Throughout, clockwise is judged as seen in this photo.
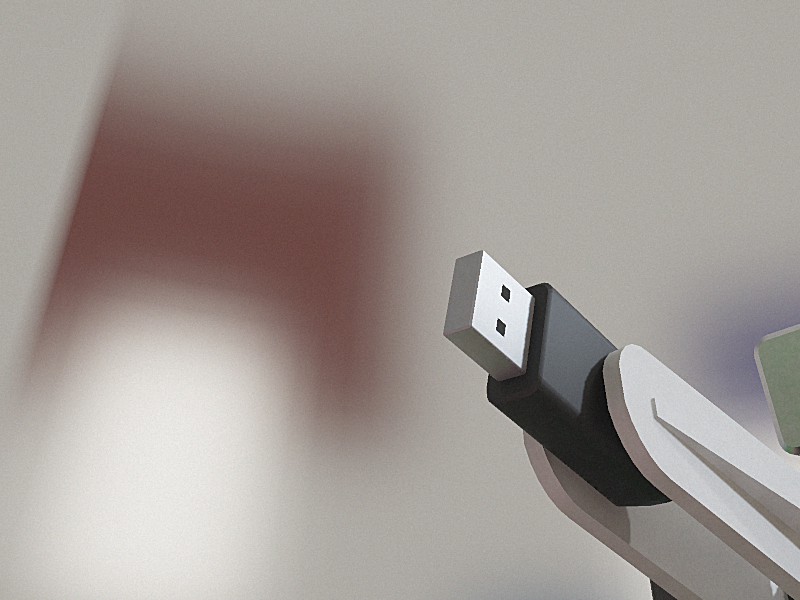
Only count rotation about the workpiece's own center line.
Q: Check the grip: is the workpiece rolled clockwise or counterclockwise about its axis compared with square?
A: Clockwise
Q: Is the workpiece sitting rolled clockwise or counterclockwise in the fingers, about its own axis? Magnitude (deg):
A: 10 degrees clockwise
